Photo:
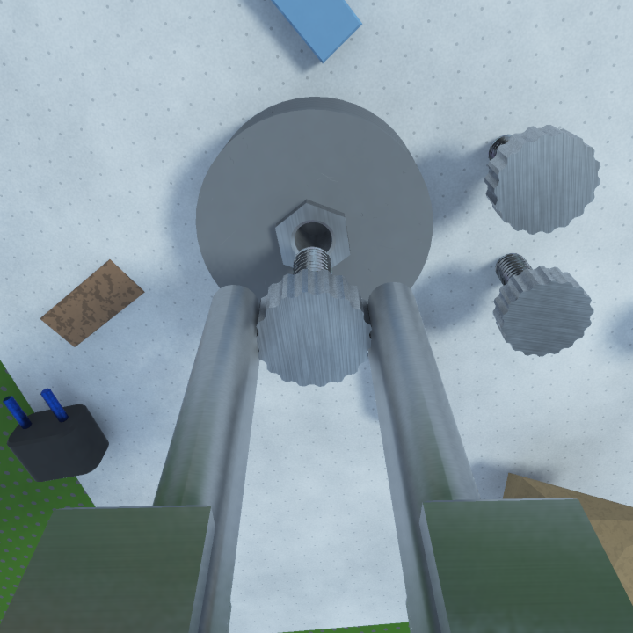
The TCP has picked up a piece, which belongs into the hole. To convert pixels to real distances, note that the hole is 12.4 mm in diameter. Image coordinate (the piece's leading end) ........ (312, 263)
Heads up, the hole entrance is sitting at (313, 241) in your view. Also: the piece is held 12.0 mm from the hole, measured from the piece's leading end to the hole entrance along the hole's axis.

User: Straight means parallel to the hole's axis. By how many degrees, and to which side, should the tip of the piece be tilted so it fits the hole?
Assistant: 3° to the right
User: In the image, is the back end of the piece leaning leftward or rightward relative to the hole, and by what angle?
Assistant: Rightward, 3°
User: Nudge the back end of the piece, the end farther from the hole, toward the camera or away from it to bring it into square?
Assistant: Toward the camera
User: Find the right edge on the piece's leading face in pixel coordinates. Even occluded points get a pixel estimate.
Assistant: (330, 264)
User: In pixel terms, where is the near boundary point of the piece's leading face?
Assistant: (313, 246)
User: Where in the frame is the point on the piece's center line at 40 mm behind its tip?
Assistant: (313, 341)
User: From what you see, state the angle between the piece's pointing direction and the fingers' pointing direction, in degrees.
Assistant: 0 degrees
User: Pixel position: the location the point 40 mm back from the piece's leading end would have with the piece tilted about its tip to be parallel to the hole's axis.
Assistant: (306, 334)
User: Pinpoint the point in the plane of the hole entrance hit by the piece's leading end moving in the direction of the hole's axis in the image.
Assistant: (313, 247)
